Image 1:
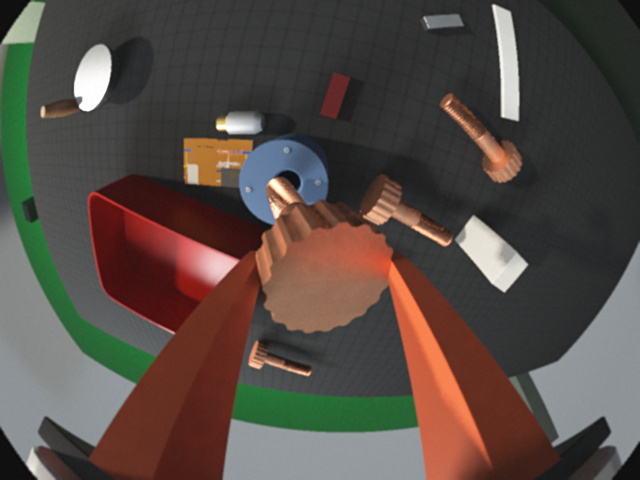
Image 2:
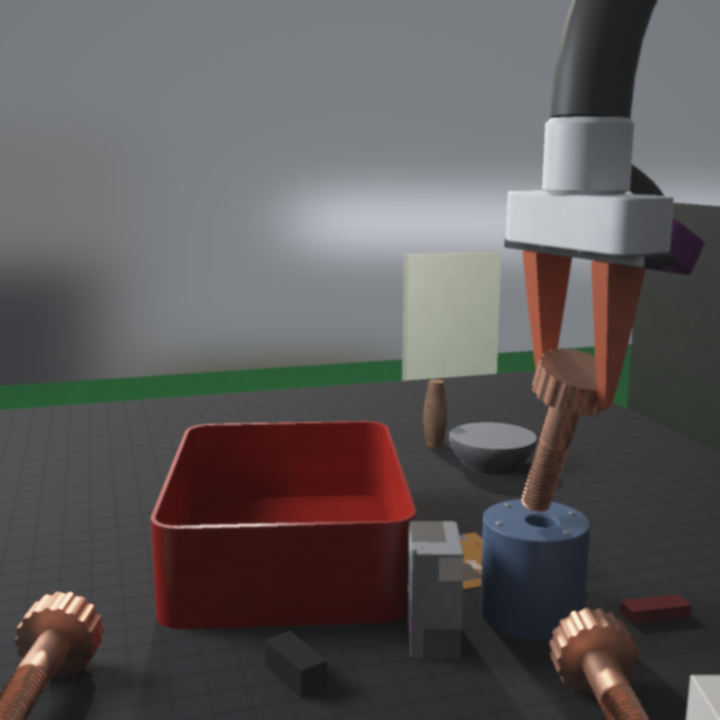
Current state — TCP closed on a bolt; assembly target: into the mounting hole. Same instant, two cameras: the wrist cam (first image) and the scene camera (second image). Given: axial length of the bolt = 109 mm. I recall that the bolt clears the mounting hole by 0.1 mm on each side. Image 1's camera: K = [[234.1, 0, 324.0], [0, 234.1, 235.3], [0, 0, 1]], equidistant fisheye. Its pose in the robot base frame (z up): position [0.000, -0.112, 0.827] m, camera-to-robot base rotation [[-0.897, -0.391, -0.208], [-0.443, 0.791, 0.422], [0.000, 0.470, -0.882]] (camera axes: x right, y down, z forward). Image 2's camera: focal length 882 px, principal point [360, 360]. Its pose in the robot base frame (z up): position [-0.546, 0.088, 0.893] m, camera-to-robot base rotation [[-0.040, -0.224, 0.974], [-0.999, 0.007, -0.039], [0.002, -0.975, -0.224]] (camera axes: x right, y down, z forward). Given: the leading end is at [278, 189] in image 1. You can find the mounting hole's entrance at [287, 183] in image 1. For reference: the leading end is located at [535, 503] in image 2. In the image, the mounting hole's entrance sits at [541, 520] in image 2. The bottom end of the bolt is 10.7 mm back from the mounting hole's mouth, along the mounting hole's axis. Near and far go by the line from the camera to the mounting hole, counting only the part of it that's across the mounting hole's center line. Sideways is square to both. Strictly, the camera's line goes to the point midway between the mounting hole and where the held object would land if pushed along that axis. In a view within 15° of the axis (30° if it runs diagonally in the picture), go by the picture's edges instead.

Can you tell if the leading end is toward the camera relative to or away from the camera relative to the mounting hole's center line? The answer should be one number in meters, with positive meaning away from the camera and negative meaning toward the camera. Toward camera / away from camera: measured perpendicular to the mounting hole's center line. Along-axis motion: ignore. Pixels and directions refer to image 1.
0.0043

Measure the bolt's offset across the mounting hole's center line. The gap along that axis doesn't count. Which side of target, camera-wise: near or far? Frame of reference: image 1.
Far.

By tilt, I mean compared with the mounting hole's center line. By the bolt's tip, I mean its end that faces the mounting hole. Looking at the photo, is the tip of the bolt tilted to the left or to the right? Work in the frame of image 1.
To the left.

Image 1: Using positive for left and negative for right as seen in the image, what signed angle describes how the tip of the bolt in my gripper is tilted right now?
17°
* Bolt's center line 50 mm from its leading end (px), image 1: [293, 216]
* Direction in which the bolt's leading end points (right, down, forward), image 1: [-0.34, -0.47, 0.82]
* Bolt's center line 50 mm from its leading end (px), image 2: [554, 444]
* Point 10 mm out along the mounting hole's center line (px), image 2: [542, 506]
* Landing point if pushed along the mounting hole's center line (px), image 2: [534, 518]
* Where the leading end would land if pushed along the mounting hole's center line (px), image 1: [281, 185]

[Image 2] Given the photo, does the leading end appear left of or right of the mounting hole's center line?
Left

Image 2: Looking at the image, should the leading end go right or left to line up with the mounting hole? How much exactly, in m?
Right, 0.0047 m
